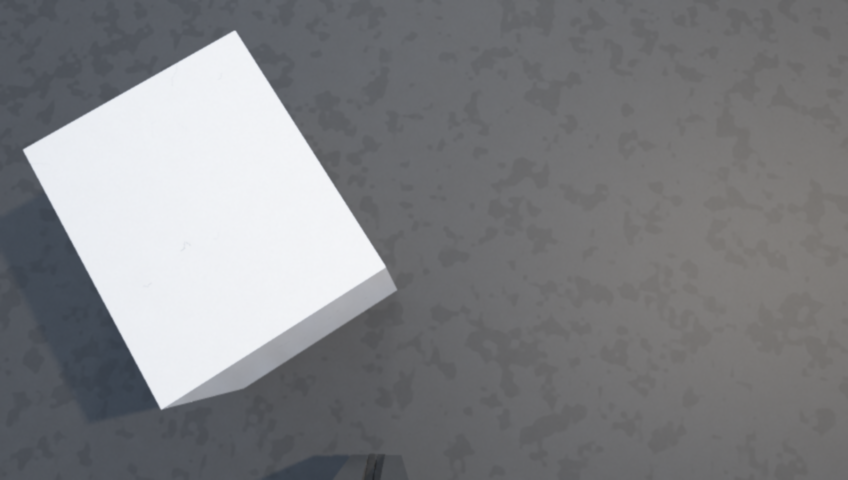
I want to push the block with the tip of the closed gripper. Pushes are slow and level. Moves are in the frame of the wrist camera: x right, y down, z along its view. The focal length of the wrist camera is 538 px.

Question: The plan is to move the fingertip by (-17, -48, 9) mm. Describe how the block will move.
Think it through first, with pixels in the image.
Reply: The push goes from (377, 471) to (311, 255).
In the image, it goes mostly up.
The center of mass is at (239, 231). Projected to the push's height, it's at (254, 240).
The push's line passes right of the center of mass.
Pushing up, right of the center of mass, turns it counterclockwise.
Answer: It slides, and turns counterclockwise by about 10° (seen from above).
